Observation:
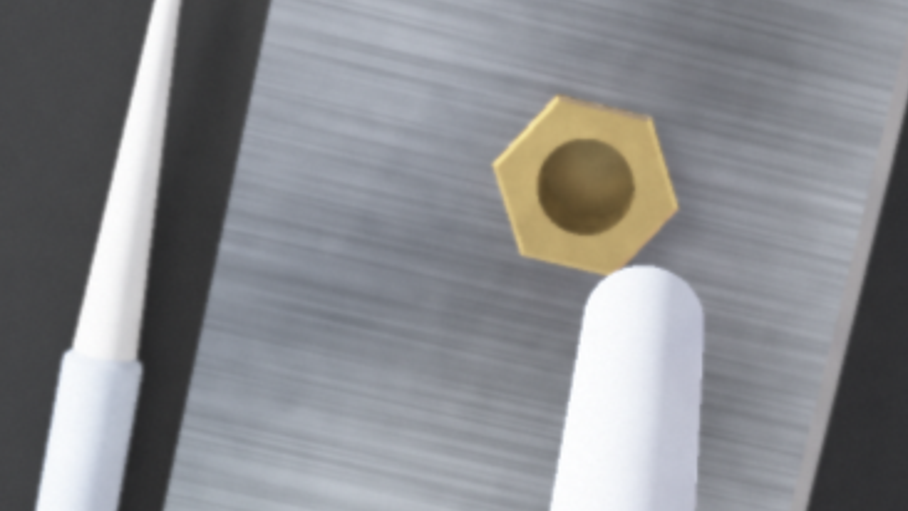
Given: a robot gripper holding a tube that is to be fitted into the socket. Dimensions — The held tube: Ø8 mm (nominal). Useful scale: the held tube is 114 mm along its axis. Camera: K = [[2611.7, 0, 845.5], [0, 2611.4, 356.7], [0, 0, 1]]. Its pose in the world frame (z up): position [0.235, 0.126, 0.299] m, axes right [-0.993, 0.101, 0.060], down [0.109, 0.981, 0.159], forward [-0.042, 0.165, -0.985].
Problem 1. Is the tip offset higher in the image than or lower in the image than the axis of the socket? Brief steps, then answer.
Tip at (644, 322), socket at (585, 187)
Gap along the axis ≈ 66.5 mm
Pushed straight in, it lands at (656, 217)
Its miss has a component of 31.0 px toward the bottom of the picture
Scale that way ≈ 10.77 px/mm
Offset = 31.0 / 10.77 = 2.9 mm
Final answer: lower
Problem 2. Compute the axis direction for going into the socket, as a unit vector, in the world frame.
[0.00, 0.00, -1.00]
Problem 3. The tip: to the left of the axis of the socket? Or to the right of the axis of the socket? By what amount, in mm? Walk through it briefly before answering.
Tip at (644, 322), socket at (585, 187)
Gap along the axis ≈ 66.5 mm
Pushed straight in, it lands at (656, 217)
Its miss has a component of 70.1 px to the right
Scale that way ≈ 10.84 px/mm
Offset = 70.1 / 10.84 = 6.5 mm
Final answer: right, 6.5 mm
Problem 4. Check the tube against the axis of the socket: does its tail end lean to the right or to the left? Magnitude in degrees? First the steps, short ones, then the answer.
Tip at (644, 322)
20 mm back along its center line: (631, 435)
If it were straight, that would be at (638, 371)
The difference has a component of 8.0 px to the left
At about 16.65 px/mm, that's 8.0 / 16.65 = 0.5 mm
Its tail end leans asin(0.5 / 20) = 1° that way, so its tip points to the right
Final answer: left, 1°
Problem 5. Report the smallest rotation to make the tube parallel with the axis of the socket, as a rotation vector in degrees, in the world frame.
[11, -3, 0]
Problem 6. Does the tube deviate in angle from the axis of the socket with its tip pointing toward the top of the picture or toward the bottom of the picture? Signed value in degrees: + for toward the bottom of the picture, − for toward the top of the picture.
-12
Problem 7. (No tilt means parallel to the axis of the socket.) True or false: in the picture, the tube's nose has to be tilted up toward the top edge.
False
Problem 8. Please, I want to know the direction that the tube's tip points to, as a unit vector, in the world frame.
[-0.04, -0.20, -0.98]
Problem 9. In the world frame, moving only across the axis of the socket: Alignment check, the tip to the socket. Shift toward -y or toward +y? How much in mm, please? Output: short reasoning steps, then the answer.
Move to the right ≈ -6.5 mm, along [-0.99, 0.10, 0.00]
Move toward the bottom of the picture ≈ -2.9 mm, along [0.10, 0.99, 0.00]
y: -6.5 × 0.1 + -2.9 × 0.99 = -3.5 mm
Final answer: -y, 3.5 mm
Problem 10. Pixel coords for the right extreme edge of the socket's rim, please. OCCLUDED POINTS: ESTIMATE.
(634, 186)
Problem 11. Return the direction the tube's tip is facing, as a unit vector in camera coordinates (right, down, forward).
[-0.03, -0.35, 0.93]
